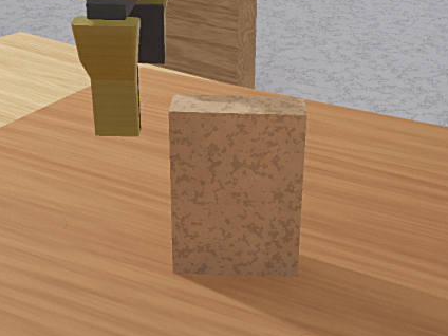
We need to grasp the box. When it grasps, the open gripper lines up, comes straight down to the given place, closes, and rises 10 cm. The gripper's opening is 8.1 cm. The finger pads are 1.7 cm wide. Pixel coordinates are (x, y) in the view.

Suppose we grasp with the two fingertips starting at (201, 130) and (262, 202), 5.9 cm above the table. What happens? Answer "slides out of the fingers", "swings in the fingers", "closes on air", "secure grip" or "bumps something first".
secure grip
